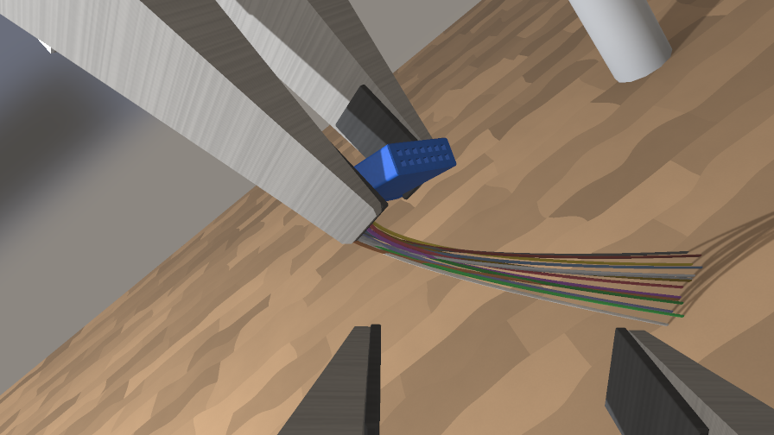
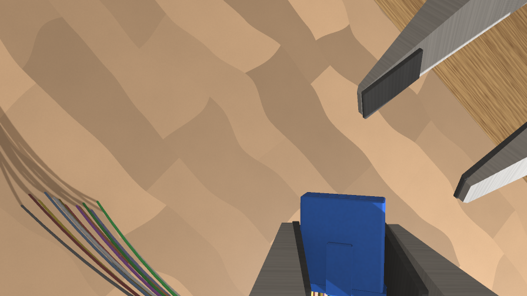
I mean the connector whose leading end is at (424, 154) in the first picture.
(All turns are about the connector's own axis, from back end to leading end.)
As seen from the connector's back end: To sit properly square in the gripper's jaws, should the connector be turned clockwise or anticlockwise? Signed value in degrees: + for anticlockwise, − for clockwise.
-19
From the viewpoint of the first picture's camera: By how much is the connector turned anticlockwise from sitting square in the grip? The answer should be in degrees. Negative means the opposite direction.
-19
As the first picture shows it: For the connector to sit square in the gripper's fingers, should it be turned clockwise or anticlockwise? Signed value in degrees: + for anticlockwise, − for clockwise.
19
